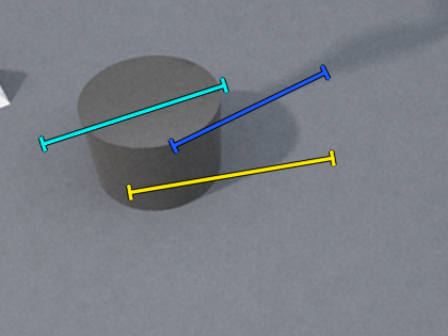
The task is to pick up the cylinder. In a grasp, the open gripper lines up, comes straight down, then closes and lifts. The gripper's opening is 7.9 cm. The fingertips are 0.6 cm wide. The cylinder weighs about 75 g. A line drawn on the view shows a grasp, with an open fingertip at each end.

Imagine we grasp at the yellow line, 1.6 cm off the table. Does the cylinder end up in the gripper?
No.
